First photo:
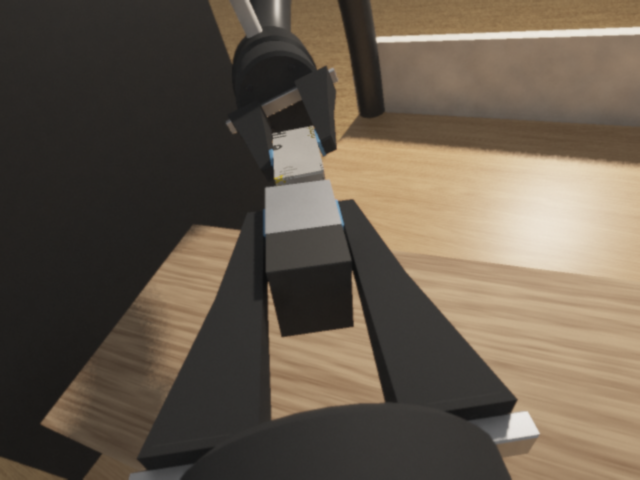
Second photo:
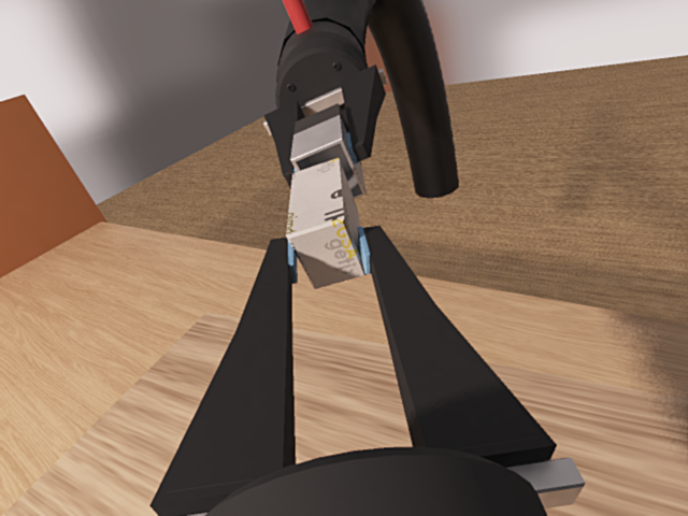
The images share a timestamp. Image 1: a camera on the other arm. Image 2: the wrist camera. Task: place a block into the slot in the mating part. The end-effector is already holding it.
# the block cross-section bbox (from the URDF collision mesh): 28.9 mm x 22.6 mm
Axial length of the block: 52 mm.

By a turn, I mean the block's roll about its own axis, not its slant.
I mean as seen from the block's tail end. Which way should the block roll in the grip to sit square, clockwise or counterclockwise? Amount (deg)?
clockwise, 14°
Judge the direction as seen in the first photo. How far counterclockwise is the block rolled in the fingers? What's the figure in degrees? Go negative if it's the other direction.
-14
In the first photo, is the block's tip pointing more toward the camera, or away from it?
toward
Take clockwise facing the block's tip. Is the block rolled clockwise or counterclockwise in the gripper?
clockwise
